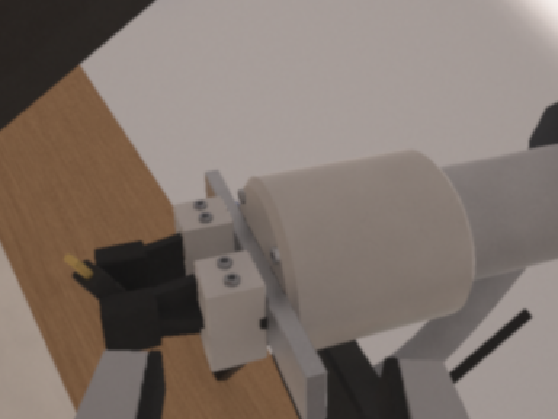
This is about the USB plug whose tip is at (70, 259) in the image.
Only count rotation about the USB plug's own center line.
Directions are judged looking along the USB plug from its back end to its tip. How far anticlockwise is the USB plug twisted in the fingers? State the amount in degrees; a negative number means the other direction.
-26
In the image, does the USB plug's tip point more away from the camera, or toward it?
toward
